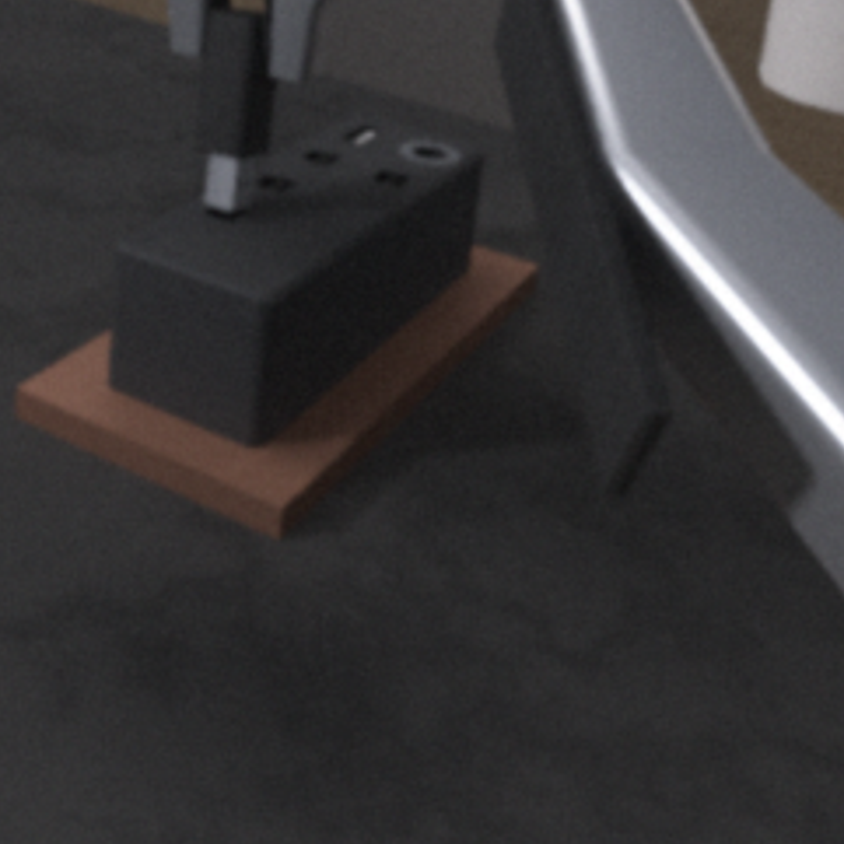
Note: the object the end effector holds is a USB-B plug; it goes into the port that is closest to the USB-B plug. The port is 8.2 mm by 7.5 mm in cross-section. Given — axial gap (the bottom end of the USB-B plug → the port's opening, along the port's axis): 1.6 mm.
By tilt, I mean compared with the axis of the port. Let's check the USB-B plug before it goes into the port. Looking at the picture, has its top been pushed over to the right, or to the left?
Right
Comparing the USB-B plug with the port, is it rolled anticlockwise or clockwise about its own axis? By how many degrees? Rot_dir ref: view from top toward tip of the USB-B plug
Unclear from this view: probably between 35° clockwise and 9° anticlockwise. I'd look again from closer, or from another side.
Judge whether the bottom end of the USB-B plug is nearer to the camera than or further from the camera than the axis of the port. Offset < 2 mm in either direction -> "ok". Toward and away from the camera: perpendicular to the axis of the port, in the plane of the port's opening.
ok
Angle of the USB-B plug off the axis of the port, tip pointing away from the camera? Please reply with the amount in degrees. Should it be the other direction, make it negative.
-9
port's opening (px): [225, 212]
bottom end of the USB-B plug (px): [225, 204]
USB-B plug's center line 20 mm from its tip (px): [235, 113]
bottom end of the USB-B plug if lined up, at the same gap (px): [225, 205]
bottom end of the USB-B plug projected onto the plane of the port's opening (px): [225, 211]
